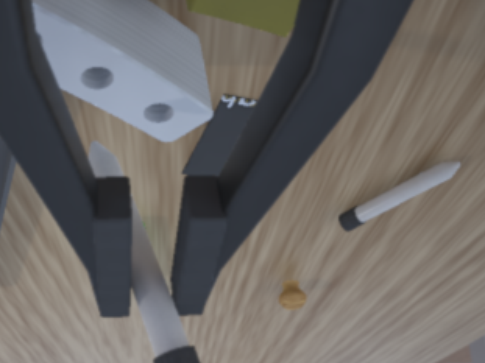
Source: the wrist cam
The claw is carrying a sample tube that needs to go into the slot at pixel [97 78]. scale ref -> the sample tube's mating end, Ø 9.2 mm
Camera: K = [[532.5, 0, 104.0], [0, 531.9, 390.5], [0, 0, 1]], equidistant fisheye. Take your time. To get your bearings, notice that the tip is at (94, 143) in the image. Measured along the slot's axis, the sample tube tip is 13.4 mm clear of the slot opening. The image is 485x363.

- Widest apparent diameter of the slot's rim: 34 px
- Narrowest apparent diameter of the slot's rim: 23 px
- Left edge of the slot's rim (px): (80, 78)
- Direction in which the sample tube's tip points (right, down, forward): [-0.30, -0.93, 0.19]
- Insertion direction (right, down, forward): [-0.02, -0.98, 0.20]
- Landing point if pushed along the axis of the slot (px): (93, 111)
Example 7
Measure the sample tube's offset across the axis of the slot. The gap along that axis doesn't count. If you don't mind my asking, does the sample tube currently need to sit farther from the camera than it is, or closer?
closer
